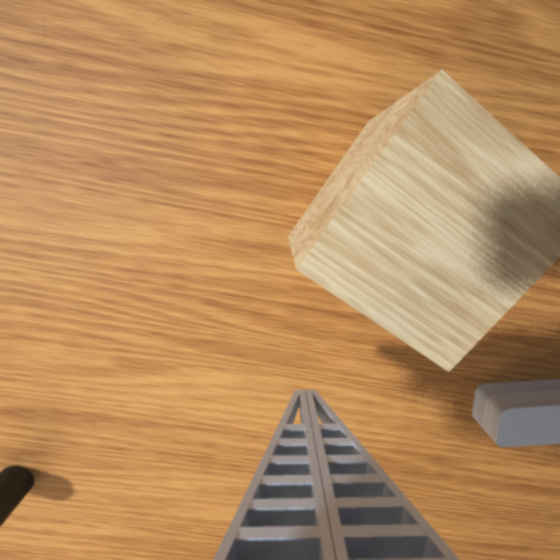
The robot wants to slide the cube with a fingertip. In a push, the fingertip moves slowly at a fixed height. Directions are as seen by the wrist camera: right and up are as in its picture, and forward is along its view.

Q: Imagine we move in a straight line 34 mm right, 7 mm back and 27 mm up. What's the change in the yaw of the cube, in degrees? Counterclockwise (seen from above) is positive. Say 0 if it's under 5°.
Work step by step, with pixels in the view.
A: The push goes from (305, 395) to (419, 317).
In the view, it goes mostly right.
The center of mass is at (402, 228). Projected to the push's height, it's at (435, 239).
The push's line passes below the center of mass.
Pushing right, below the center of mass, turns it counterclockwise.
Answer: 14
